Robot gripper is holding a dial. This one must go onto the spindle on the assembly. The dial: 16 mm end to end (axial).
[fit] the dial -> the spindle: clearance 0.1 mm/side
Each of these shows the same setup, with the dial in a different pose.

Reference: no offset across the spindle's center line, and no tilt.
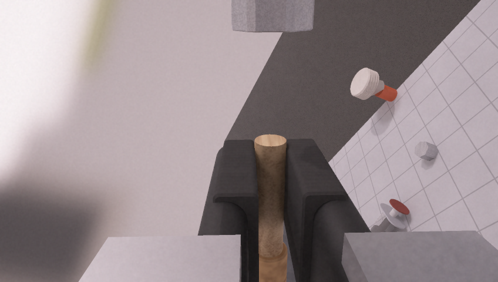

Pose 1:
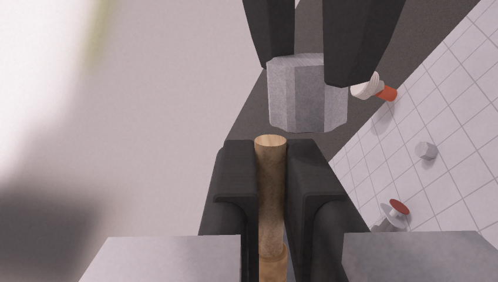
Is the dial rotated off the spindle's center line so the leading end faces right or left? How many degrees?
3° right
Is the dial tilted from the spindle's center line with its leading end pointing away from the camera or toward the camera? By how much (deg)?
1° away
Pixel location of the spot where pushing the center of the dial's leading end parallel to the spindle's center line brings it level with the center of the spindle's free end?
(305, 145)

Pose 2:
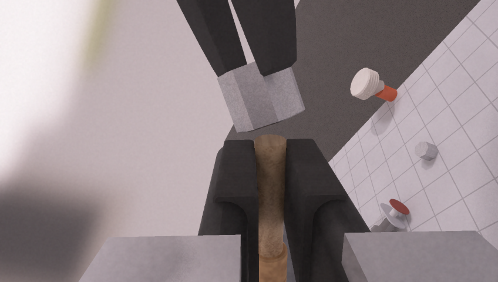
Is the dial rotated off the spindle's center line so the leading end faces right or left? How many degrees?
20° right
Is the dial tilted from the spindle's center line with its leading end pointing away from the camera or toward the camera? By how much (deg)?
12° toward
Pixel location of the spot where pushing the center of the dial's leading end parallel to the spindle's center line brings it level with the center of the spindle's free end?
(270, 140)

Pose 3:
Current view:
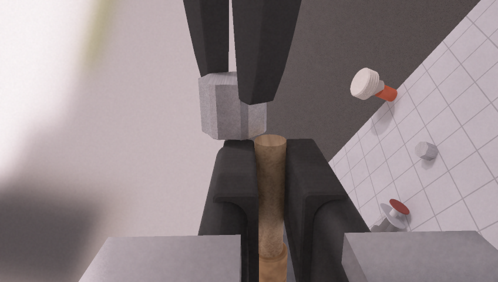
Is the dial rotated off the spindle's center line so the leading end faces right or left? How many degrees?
0°
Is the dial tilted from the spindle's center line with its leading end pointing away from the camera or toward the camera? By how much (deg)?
0°
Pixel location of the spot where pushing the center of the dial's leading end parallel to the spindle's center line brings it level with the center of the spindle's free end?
(234, 129)

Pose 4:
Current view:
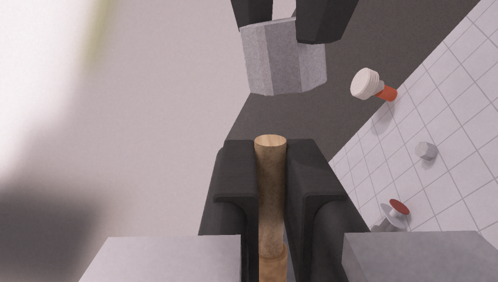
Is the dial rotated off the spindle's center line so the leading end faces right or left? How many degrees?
8° right
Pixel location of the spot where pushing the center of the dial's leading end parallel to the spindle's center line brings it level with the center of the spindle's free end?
(285, 142)

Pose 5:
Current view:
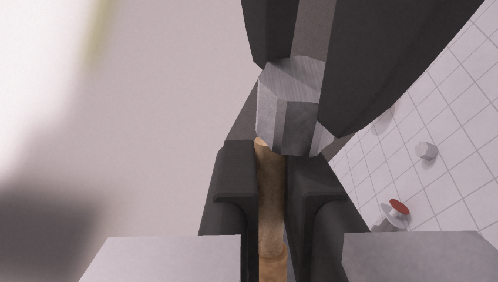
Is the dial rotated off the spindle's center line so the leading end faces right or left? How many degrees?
4° left
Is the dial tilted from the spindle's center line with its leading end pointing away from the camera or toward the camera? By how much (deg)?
20° away
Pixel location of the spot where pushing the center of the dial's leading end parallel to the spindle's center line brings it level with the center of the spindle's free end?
(293, 150)

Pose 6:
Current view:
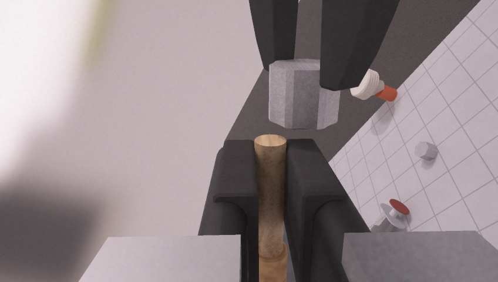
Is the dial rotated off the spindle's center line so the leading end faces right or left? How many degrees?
0°
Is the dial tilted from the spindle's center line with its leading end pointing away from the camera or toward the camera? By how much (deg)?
0°
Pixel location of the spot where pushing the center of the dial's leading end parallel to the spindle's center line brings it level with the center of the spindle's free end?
(301, 132)

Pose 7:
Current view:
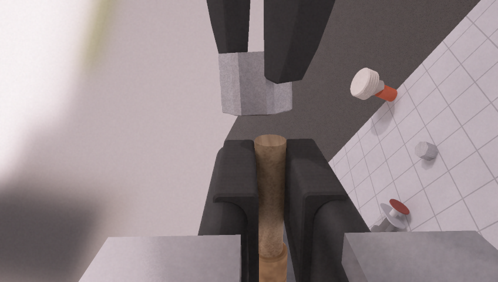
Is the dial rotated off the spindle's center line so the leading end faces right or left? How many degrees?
2° right
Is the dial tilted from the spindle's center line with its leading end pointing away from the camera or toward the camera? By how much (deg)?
8° toward
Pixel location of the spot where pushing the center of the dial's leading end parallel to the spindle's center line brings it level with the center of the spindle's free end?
(257, 135)
